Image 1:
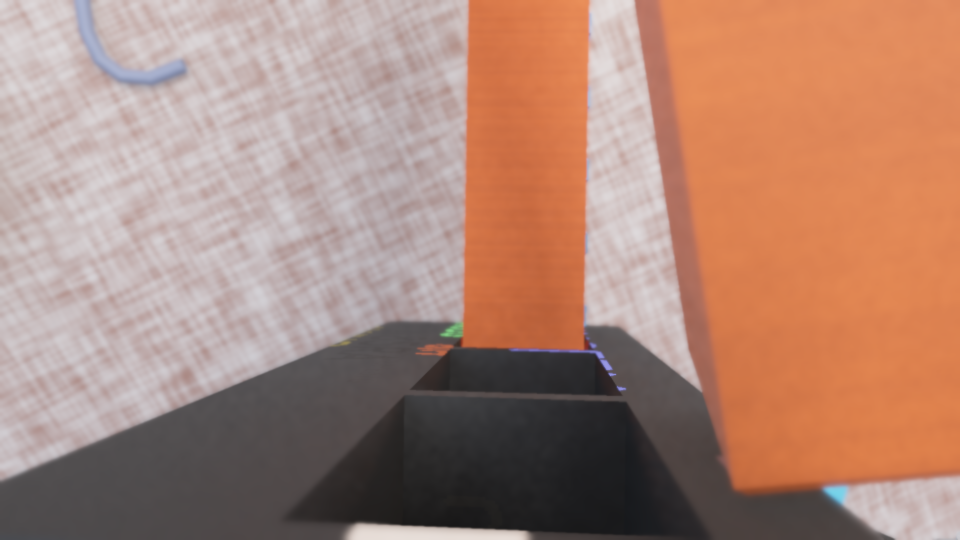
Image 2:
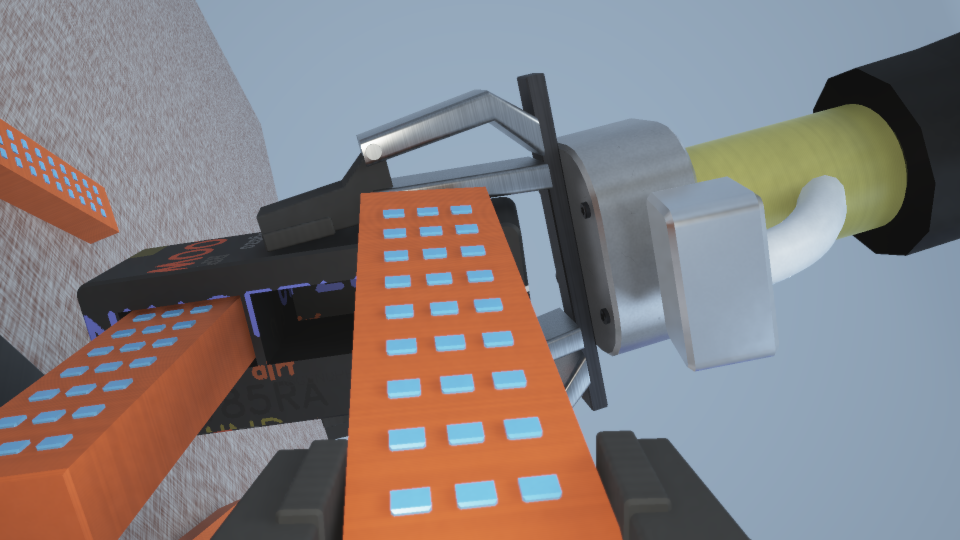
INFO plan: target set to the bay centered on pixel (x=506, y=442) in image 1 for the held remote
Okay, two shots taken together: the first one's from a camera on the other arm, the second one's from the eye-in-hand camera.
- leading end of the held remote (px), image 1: (833, 395)
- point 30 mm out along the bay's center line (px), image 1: (513, 41)
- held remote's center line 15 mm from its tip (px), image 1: (808, 202)
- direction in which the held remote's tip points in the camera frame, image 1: [0.18, 0.98, 0.11]
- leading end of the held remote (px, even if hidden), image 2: (425, 222)
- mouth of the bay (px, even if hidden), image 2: (452, 302)
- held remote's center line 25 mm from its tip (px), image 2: (431, 262)
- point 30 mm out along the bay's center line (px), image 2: (446, 343)
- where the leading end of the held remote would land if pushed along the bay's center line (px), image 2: (426, 219)
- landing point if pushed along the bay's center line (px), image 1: (832, 443)
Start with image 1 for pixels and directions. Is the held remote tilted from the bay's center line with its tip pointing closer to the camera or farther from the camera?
farther
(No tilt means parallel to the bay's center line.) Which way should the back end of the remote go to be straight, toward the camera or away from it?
Away from the camera, by 8°.
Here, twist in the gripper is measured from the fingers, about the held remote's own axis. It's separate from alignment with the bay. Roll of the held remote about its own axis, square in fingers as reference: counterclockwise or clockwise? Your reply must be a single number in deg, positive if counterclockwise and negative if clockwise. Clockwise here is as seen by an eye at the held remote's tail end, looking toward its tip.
-1
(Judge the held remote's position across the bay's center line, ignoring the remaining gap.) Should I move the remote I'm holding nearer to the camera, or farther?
I should move it nearer.
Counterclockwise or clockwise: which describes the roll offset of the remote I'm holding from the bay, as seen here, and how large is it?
Clockwise, 7°.
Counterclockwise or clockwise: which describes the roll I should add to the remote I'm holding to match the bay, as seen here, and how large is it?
Counterclockwise, 7°.
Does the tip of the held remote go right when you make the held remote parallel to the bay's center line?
no
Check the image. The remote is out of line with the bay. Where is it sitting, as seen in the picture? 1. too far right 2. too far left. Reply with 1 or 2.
1
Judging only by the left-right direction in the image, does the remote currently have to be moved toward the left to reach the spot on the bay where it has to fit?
Yes
